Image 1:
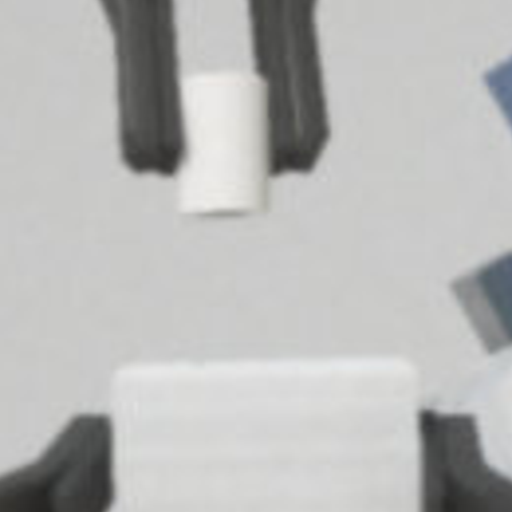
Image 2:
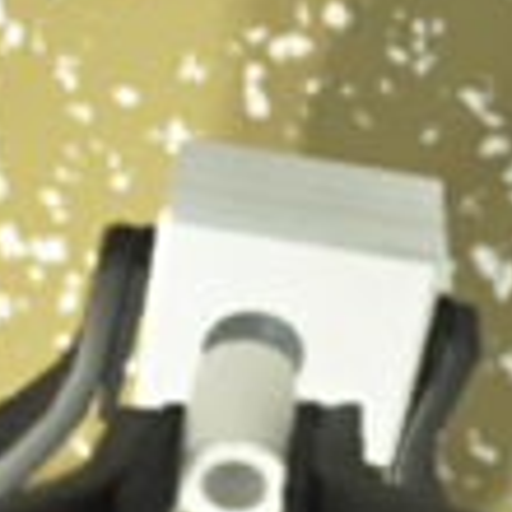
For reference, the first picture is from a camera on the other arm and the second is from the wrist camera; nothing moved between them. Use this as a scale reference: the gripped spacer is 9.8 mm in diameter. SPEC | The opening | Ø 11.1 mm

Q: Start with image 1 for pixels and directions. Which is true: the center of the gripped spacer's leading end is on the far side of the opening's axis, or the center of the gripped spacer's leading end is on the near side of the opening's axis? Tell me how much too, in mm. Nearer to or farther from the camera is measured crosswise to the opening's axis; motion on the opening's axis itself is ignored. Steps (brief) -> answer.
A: Image 1: leading end at (224, 214), opening at (235, 362)
Image 2: leading end at (245, 385), opening at (252, 354)
Let g be the gap along the axis, d the offset away from image 1's camera, and s the offset to the right in image 1
s ≈ -0.8 mm
In image 1 it looks 16.0 mm out along the axis: 1.0 g + 0.01 d = 16.0
In image 2 it looks 2.9 mm out along the axis: 0.58 g - 0.82 d + 0.04 s = 2.9
Solving: g = 15.9 mm, d = 7.7 mm
So: Far side, 7.7 mm
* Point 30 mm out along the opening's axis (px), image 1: (230, 70)
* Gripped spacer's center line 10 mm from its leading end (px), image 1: (223, 122)
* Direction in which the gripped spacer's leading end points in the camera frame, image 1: [0.03, 1.00, 0.06]
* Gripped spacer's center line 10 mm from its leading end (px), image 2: (237, 453)
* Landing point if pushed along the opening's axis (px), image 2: (254, 290)
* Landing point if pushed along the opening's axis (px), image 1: (227, 362)
